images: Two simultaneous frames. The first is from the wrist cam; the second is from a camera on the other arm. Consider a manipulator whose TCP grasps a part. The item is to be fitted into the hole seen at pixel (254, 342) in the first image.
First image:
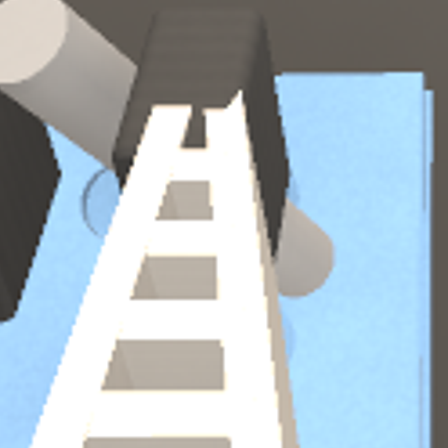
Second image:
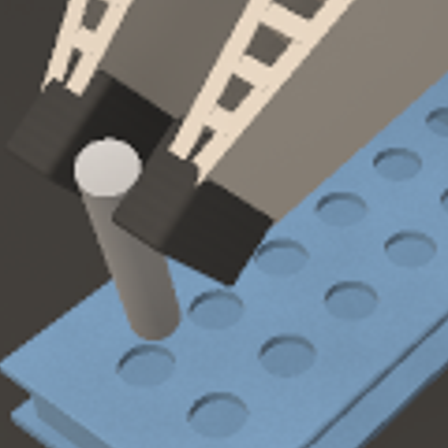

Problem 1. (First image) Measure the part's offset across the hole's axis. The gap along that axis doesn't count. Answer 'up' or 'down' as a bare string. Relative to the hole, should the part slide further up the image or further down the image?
down
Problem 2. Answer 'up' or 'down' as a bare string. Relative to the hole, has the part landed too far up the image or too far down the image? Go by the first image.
up
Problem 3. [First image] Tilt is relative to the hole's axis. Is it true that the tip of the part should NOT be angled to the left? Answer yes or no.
no
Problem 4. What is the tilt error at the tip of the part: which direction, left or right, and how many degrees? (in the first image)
Right, 15°
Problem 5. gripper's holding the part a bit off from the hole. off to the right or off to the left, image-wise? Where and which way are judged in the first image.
to the right
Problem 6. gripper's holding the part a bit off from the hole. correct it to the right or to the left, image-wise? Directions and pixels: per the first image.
to the left
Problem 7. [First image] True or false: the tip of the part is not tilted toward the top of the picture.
True
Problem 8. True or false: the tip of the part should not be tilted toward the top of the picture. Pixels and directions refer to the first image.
False
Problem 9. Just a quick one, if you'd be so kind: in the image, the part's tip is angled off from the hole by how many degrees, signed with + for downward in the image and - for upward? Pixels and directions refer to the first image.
+16°
